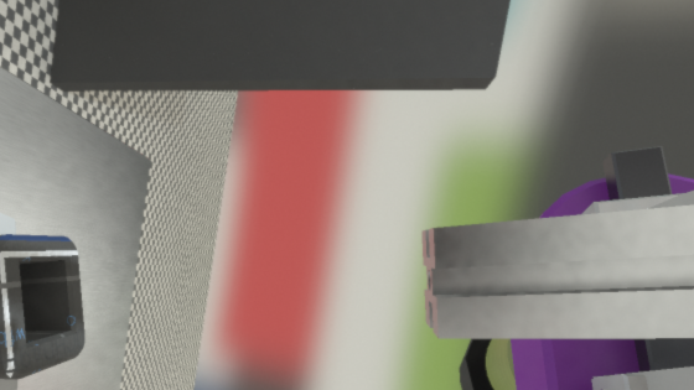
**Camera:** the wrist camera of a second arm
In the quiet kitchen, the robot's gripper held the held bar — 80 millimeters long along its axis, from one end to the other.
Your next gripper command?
It's lined up and straight, so push it straight in.

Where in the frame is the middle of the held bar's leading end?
(429, 280)

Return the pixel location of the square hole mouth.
(49, 298)

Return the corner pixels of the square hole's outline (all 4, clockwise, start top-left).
(21, 261), (68, 259), (74, 330), (29, 343)

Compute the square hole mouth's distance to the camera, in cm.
10.2 cm

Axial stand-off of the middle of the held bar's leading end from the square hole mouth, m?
0.069 m

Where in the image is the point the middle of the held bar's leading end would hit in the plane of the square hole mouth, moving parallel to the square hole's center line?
(50, 298)

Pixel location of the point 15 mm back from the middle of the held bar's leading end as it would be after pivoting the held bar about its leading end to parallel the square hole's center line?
(558, 273)
